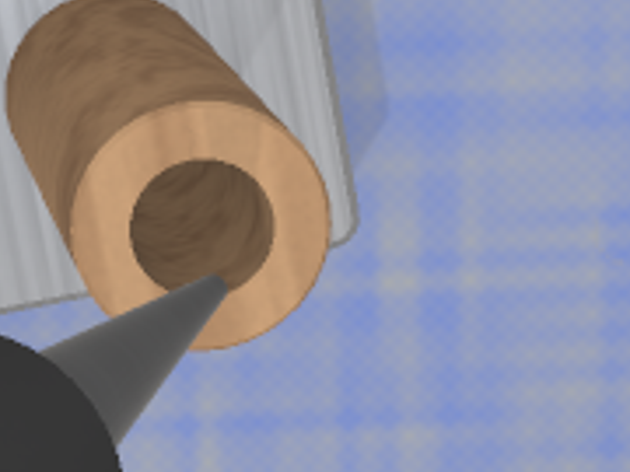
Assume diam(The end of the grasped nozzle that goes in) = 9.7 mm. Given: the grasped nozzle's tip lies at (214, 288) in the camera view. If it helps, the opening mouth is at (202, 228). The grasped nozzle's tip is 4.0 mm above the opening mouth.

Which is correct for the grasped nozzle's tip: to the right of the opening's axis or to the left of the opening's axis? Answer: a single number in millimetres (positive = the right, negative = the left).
0.1

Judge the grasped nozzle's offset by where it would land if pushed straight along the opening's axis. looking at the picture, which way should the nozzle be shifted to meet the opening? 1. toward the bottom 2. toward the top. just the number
2

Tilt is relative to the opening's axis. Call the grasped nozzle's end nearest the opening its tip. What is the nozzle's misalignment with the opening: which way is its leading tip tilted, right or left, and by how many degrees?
Right, 32 degrees
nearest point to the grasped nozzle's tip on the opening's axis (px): (214, 246)
